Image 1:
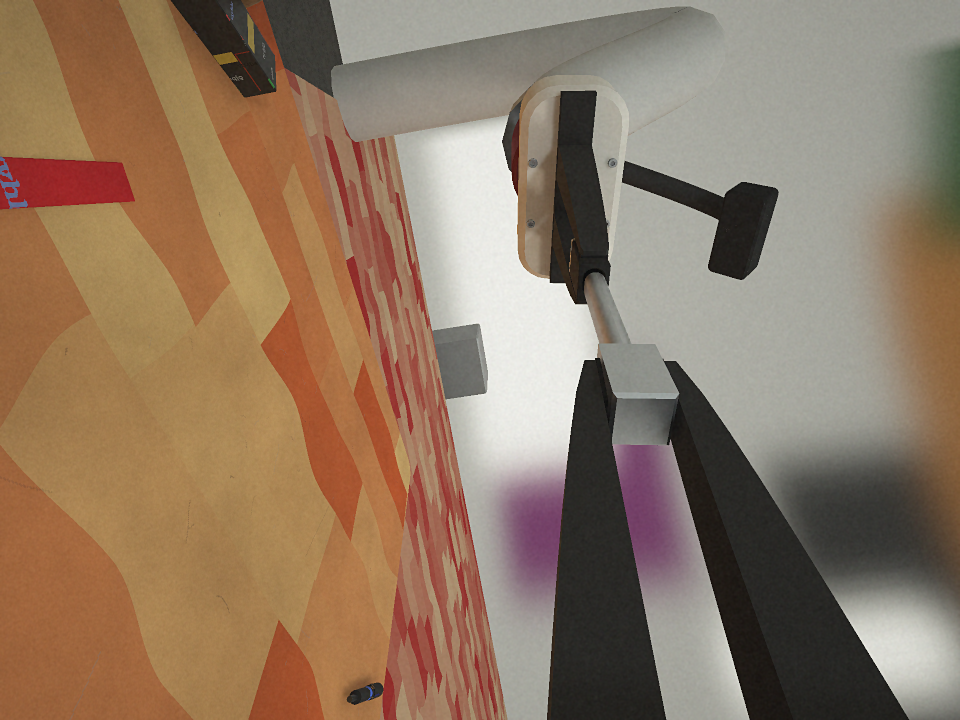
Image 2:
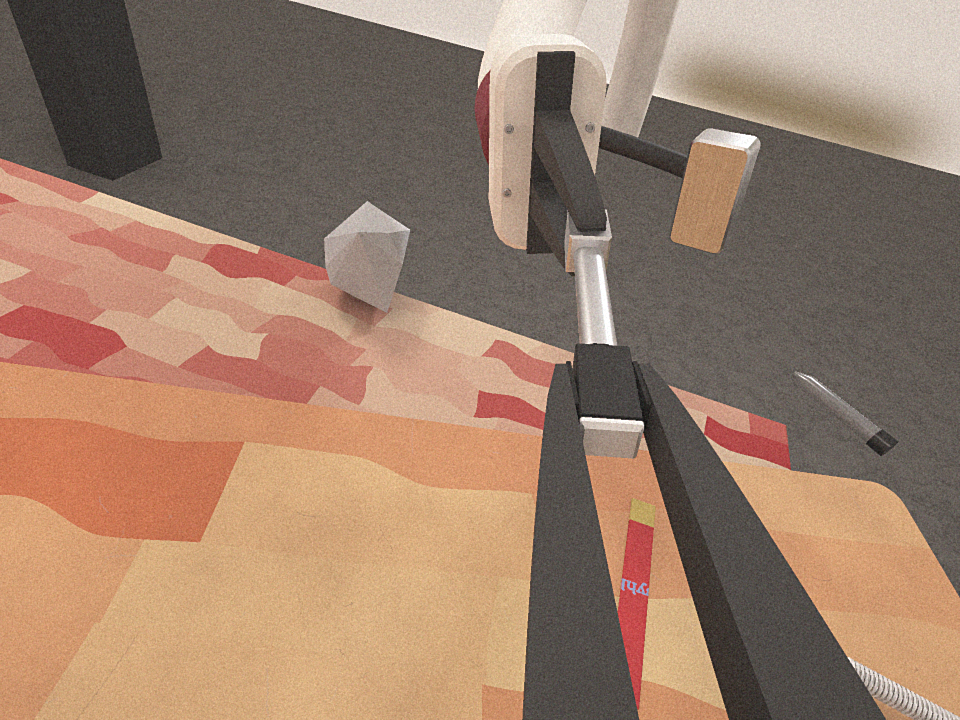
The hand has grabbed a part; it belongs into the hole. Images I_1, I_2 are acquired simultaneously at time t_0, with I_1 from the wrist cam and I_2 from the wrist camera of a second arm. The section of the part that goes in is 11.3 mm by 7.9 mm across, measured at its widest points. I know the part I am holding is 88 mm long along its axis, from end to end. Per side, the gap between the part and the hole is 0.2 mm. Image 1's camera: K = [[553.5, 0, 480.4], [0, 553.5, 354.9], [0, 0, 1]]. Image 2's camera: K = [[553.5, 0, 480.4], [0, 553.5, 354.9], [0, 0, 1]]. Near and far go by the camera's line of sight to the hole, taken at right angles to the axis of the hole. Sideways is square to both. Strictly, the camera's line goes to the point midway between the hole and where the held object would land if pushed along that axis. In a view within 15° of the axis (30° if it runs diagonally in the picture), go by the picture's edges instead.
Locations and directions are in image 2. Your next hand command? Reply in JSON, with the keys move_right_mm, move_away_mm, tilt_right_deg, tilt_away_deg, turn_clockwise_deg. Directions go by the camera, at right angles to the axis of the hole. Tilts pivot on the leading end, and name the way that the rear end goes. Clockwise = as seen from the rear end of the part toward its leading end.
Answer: {"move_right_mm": 0.0, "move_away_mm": 0.0, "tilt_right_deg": 0, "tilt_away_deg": 0, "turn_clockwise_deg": 0}
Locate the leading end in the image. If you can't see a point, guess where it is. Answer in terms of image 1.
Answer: (594, 286)
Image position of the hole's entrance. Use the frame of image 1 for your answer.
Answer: (593, 283)
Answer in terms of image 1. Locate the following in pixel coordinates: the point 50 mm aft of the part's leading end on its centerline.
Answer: (616, 347)
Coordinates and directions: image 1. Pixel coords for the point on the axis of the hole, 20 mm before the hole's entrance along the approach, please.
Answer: (600, 304)
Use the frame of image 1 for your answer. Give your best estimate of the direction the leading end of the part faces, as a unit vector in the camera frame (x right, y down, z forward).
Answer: [0.04, -0.49, 0.87]
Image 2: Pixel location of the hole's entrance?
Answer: (599, 360)
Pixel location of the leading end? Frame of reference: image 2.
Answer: (599, 353)
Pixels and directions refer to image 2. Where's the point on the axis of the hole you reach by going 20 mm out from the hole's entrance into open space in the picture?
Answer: (595, 321)
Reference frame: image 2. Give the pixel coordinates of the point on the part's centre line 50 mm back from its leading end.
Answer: (589, 270)
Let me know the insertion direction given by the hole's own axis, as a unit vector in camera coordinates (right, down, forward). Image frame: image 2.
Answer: [-0.10, 0.62, -0.78]
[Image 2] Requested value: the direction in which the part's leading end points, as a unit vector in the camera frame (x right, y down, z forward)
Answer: [-0.10, 0.62, -0.78]
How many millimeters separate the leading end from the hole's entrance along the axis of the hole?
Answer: 3.0 mm
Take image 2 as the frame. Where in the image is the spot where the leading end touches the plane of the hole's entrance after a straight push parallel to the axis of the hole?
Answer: (599, 360)
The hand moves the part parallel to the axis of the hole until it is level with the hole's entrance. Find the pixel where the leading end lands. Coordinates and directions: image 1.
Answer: (593, 283)
